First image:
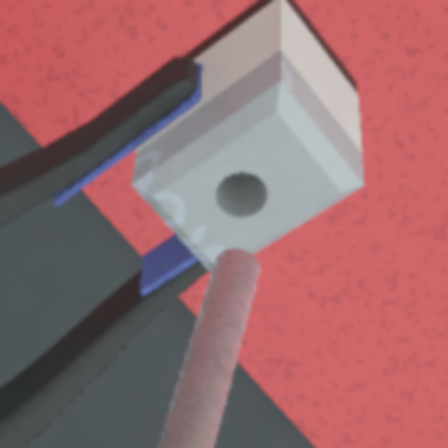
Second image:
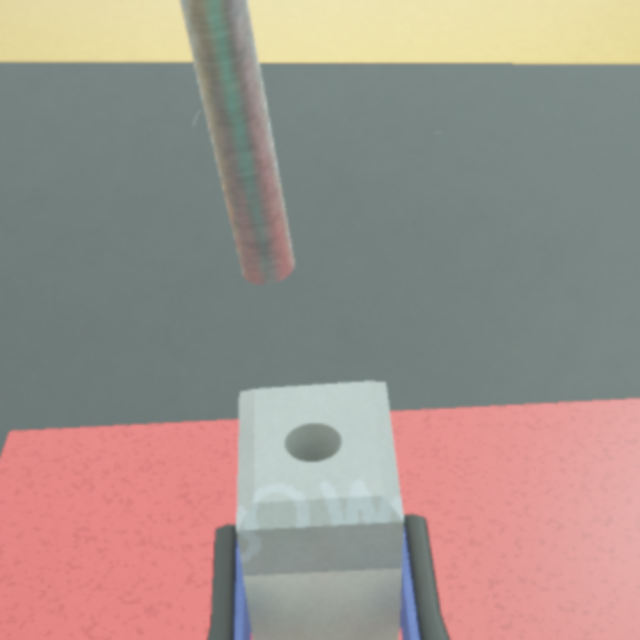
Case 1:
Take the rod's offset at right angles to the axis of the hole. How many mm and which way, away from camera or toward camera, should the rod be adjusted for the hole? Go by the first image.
4.6 mm away from the camera.
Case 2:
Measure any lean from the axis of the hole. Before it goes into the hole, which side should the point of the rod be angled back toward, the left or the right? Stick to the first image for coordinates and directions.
It should be angled back toward the left.
